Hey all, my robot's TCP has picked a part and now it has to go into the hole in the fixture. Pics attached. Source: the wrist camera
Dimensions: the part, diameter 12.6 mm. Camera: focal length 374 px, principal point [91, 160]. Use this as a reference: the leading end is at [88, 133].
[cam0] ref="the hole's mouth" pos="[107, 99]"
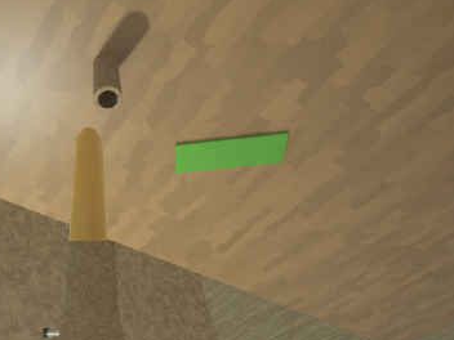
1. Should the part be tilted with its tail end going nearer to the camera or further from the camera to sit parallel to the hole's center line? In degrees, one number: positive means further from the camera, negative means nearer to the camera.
0

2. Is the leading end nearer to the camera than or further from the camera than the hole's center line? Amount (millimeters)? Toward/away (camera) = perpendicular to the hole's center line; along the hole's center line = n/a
17.4 mm nearer

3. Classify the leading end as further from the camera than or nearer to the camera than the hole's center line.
Nearer
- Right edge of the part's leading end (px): [96, 133]
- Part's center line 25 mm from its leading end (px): [88, 167]
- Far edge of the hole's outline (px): [108, 108]
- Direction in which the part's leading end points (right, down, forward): [0.00, -0.62, 0.79]
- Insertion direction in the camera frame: [0.00, -0.62, 0.79]
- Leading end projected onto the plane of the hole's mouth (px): [89, 74]
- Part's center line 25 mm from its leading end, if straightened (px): [88, 167]
